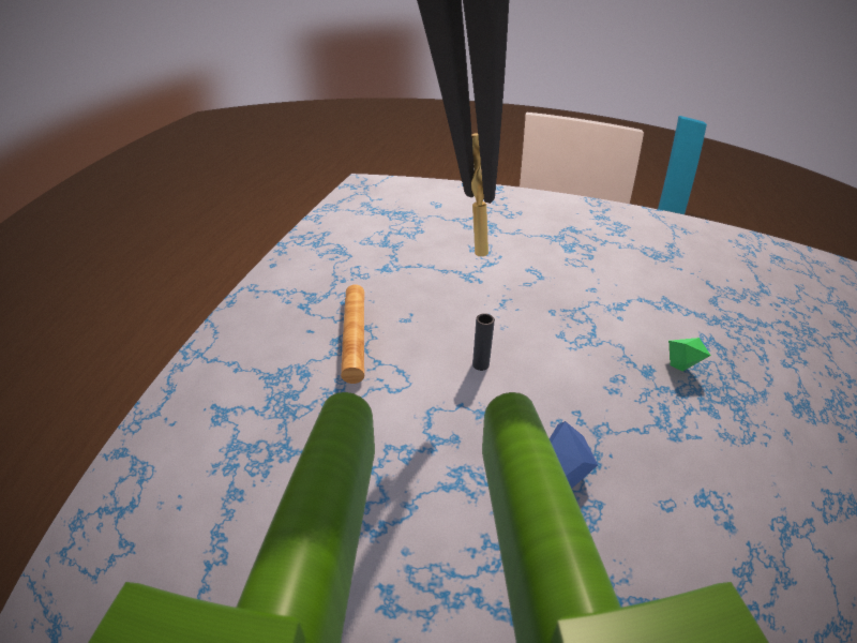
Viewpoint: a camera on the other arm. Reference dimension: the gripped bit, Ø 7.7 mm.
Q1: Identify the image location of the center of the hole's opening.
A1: [485, 318]
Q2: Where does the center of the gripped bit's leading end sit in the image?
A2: [481, 254]
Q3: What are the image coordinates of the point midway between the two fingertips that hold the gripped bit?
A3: [479, 198]
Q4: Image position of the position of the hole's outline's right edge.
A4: [492, 319]
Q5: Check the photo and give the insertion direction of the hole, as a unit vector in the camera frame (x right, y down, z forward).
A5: [0.01, 0.77, 0.64]
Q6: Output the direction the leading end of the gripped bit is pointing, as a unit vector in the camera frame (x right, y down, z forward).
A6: [0.09, 0.83, 0.55]
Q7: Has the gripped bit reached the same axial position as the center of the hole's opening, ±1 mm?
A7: No
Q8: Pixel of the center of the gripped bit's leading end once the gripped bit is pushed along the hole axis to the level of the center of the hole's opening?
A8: [477, 315]
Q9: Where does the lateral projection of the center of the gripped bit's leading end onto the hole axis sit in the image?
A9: [490, 257]
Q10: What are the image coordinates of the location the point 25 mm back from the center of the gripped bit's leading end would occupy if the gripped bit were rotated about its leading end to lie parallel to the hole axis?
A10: [484, 214]
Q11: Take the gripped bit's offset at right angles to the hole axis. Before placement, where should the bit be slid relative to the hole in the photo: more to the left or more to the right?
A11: It should be slid more to the right.
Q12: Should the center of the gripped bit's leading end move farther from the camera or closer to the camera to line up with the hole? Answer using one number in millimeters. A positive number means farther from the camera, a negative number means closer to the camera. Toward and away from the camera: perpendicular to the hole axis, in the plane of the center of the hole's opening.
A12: -2.9
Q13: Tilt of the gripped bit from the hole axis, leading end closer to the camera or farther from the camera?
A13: Closer
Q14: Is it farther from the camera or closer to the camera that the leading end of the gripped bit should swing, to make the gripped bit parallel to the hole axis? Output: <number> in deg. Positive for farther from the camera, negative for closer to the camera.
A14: 5
